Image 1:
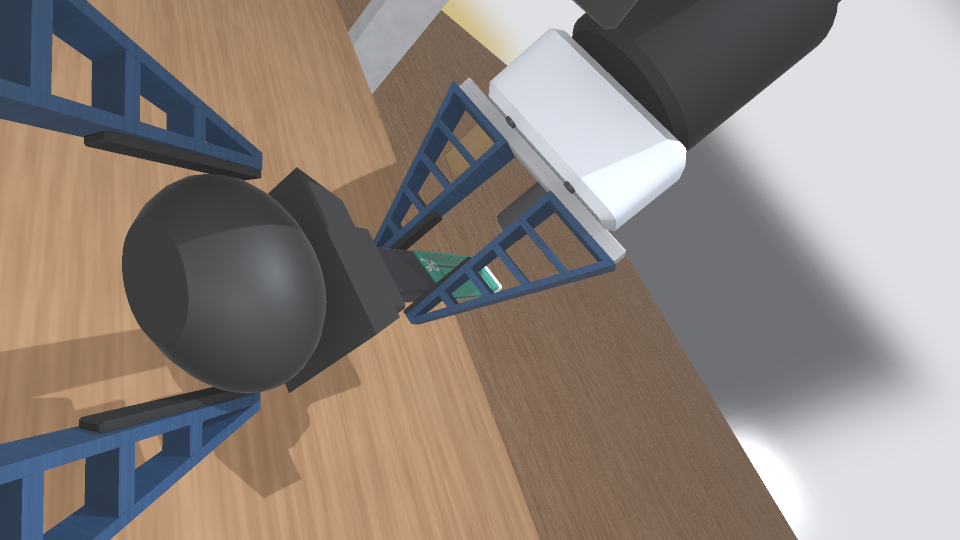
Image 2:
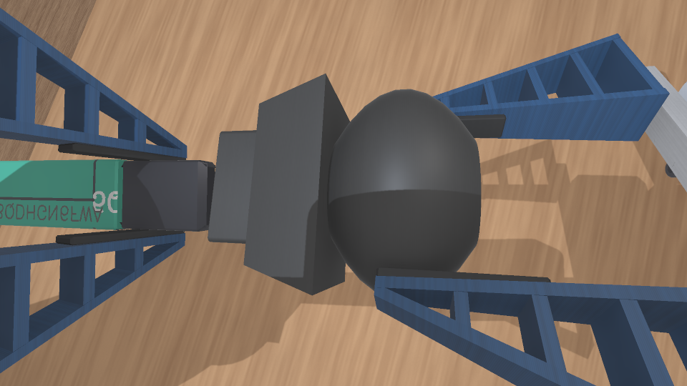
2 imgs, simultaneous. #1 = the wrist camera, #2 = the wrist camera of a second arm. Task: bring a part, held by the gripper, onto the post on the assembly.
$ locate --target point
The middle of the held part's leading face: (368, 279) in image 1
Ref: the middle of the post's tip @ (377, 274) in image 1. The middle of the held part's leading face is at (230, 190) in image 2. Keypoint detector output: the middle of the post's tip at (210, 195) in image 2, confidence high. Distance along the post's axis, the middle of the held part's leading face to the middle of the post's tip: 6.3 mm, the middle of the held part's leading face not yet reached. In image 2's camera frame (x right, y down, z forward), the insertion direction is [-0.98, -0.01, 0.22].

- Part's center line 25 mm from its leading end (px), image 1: (314, 279)
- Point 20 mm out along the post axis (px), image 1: (338, 274)
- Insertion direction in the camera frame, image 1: [0.40, 0.02, 0.91]
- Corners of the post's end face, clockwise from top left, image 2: (205, 163), (216, 165), (215, 226), (204, 228)
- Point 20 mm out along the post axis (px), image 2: (271, 196)
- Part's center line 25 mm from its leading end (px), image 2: (309, 190)
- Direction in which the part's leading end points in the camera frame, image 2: [-0.98, -0.01, 0.22]
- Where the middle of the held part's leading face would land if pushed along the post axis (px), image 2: (211, 189)
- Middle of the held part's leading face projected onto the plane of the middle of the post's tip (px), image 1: (379, 279)
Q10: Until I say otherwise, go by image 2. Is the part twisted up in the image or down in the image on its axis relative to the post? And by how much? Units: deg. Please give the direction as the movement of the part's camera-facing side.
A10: 9 degrees up
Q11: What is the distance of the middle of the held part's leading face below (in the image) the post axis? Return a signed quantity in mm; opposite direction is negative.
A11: -1.9
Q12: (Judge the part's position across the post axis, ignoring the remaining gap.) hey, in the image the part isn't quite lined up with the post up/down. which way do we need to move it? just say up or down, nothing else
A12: down
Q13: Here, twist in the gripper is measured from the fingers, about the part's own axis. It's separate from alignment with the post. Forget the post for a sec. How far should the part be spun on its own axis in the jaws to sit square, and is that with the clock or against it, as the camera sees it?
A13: 31 degrees with the clock
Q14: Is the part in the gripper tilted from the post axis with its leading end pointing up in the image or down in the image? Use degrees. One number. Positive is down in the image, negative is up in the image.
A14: 0
